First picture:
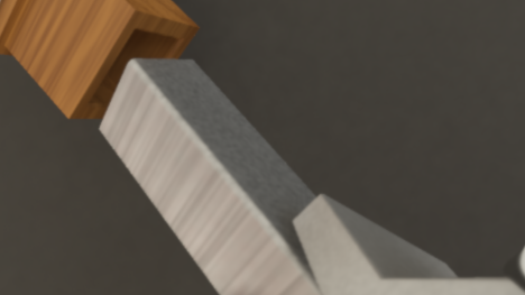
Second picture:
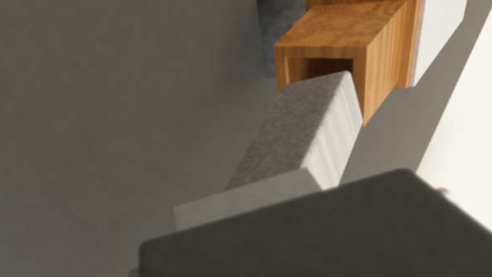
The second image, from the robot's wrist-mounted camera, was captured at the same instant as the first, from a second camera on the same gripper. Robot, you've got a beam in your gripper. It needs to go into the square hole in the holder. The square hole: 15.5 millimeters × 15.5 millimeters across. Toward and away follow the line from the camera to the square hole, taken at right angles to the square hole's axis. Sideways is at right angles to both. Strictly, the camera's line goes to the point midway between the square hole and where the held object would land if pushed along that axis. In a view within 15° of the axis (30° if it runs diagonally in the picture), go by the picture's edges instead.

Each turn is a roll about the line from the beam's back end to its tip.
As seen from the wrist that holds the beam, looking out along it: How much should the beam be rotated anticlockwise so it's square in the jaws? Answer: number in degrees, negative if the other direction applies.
-11
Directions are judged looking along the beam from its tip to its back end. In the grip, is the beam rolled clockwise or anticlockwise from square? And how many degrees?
clockwise, 11 deg
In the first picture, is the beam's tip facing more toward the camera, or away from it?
away
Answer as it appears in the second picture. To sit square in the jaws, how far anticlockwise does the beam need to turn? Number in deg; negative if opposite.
-11
